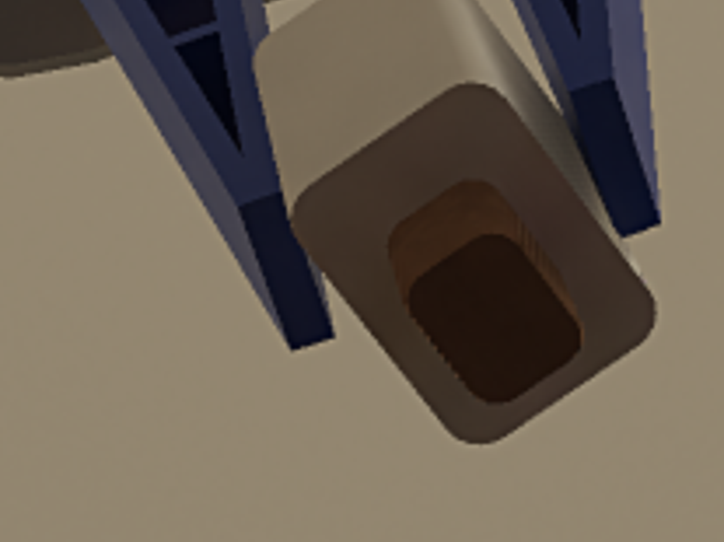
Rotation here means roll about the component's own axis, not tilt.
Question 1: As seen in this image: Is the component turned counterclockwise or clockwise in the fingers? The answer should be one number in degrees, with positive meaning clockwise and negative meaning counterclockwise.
-17
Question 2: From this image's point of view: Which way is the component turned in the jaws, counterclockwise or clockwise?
counterclockwise
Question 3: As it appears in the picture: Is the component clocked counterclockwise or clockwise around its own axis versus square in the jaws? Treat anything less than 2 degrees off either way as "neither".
counterclockwise
